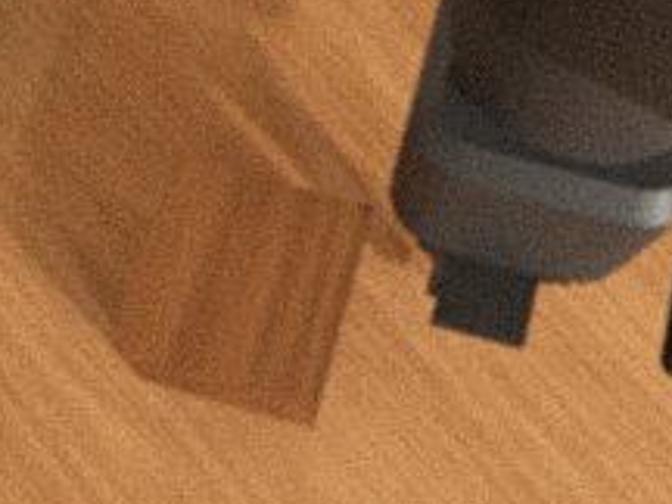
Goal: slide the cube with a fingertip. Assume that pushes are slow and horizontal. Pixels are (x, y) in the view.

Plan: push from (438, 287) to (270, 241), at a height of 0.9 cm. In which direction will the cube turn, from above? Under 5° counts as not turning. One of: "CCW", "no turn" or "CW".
CCW

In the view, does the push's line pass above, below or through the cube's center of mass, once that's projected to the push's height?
Above it

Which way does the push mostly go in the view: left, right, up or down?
left
